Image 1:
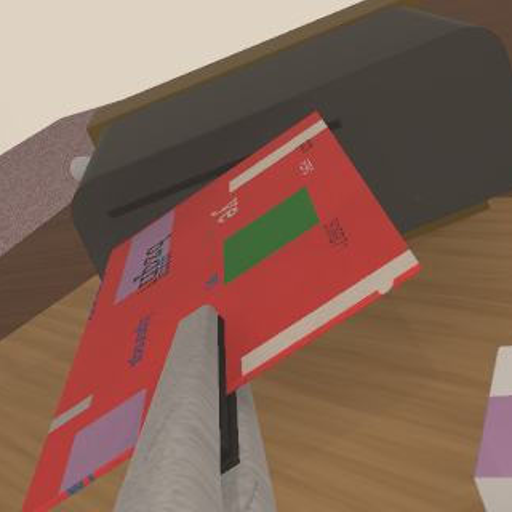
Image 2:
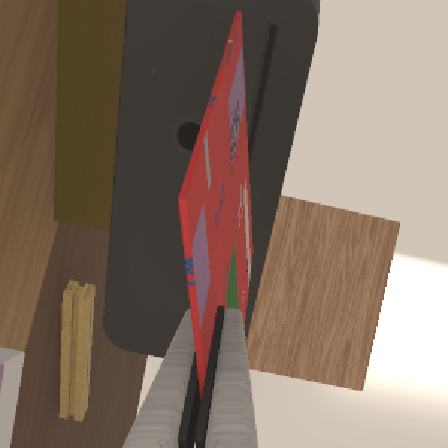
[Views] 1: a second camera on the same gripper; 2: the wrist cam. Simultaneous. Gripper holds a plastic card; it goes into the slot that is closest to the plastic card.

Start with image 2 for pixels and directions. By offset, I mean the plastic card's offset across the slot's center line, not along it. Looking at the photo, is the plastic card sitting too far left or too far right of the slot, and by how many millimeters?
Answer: Too far left, 0.9 mm
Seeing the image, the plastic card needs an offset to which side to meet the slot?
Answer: The right
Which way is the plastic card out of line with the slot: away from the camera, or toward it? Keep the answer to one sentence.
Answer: It is out of line toward the camera.
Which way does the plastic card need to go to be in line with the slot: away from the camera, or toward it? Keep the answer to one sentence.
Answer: It needs to go away from the camera.
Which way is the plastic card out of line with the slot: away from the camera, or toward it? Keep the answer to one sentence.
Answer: It is out of line toward the camera.
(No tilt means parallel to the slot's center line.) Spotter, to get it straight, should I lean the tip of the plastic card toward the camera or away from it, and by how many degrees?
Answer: Toward the camera, 2°
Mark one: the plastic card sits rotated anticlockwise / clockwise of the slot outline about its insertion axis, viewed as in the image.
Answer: anticlockwise
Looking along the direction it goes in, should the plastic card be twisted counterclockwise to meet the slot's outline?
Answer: No.
